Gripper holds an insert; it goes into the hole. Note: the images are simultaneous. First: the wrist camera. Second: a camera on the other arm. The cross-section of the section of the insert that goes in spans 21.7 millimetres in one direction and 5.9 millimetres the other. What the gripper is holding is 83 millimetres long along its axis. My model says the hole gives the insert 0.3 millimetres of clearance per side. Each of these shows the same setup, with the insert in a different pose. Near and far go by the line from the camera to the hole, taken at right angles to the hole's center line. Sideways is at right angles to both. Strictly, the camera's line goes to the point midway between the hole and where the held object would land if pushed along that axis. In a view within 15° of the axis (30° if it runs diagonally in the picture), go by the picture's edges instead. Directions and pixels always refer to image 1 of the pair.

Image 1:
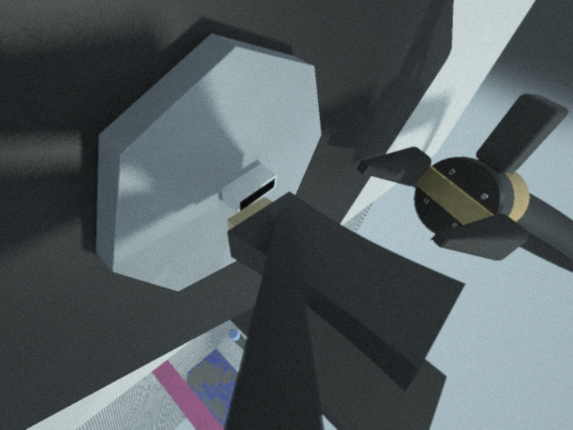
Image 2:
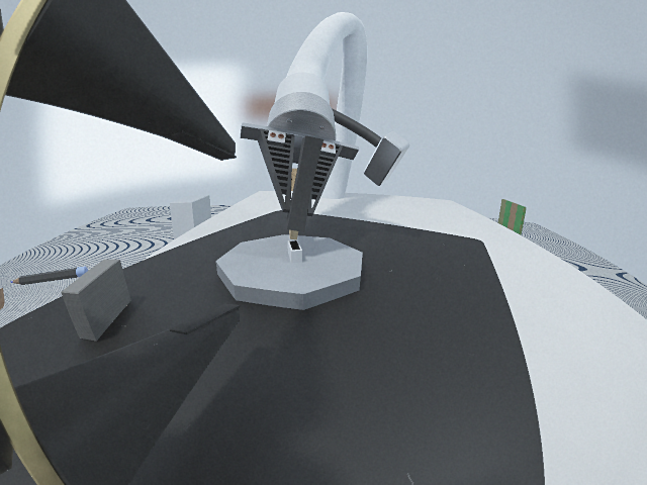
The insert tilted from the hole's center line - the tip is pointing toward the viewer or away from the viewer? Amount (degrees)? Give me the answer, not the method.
Away, 9.3°
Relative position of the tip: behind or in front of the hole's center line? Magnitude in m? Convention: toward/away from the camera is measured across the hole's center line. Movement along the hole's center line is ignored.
In front, 0.006 m
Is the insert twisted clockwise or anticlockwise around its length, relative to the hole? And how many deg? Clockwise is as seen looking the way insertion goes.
Clockwise, 4.9°
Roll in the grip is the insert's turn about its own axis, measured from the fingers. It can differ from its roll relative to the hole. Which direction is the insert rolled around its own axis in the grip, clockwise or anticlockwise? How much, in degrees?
Clockwise, 4.9°
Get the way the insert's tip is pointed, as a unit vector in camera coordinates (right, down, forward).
[-0.74, -0.43, 0.51]

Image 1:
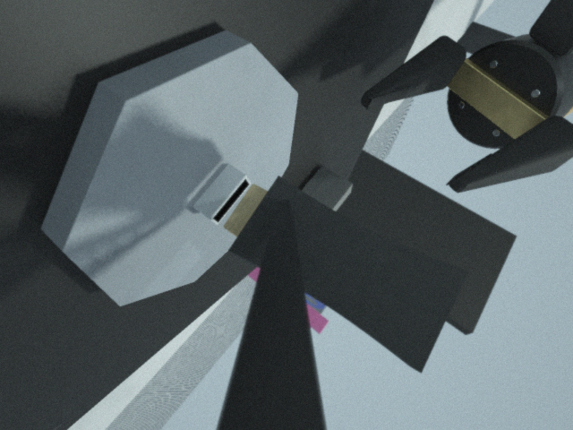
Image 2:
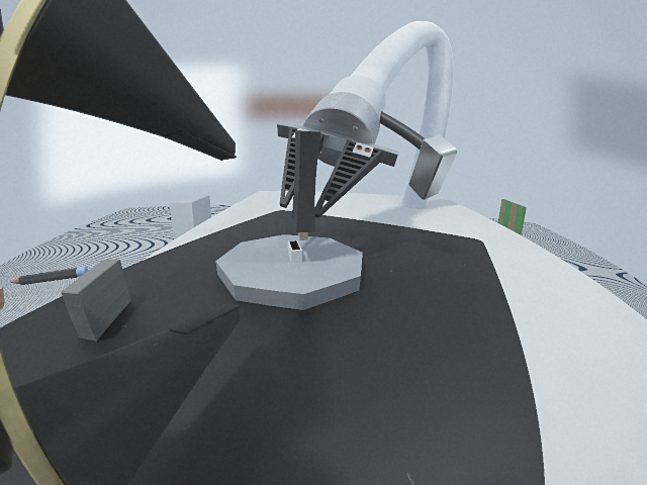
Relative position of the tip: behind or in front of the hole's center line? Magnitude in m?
In front, 0.006 m
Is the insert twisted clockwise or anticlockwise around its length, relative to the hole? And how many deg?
Clockwise, 1.4°
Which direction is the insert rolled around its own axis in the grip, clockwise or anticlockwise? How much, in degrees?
Anticlockwise, 25.6°
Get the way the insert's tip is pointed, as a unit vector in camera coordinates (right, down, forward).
[-0.84, -0.46, 0.30]

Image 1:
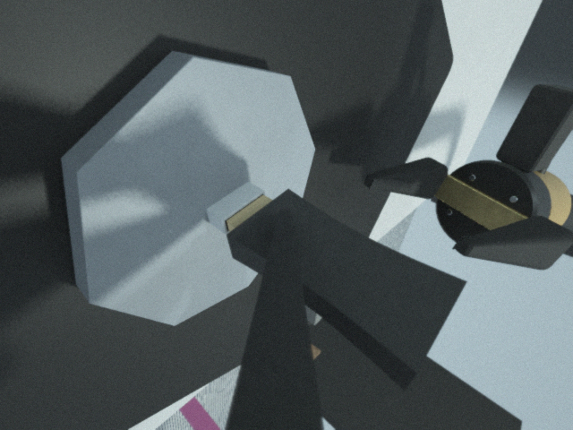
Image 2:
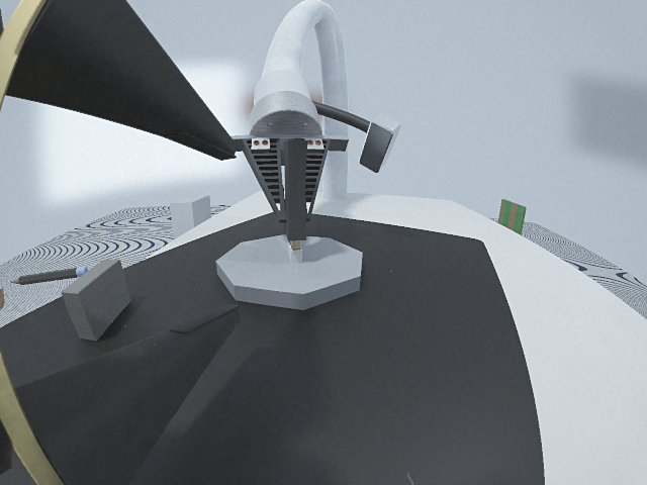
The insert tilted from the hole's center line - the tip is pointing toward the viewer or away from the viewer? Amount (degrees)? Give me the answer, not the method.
0.0°
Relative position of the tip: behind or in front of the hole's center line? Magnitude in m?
0.000 m
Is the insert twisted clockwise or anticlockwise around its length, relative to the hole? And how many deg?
0.0°
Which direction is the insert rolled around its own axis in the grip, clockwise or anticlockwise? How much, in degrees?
0.0°
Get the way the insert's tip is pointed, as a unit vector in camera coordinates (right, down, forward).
[-0.74, -0.43, 0.51]

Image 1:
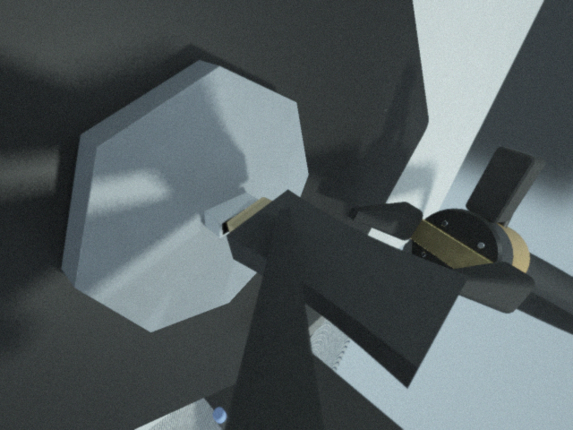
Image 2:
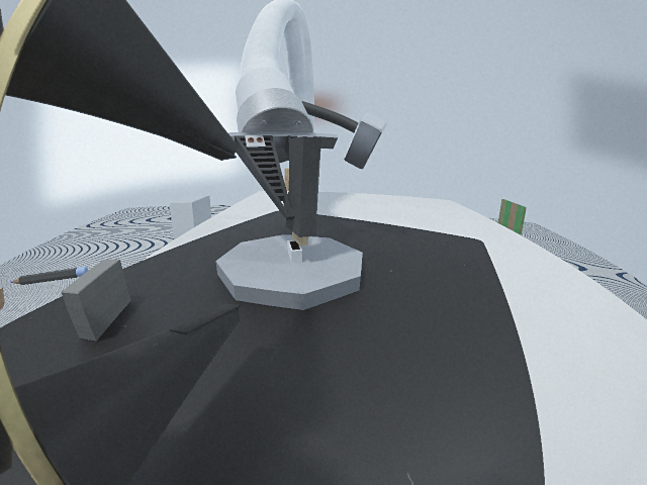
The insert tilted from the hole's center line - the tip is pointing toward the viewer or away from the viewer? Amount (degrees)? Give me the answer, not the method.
Away, 1.9°
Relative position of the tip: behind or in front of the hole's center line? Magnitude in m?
In front, 0.003 m
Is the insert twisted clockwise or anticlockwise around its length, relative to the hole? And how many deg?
Anticlockwise, 11.3°
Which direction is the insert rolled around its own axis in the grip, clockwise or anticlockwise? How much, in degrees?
0.0°
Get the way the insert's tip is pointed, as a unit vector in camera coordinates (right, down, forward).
[-0.74, -0.40, 0.53]
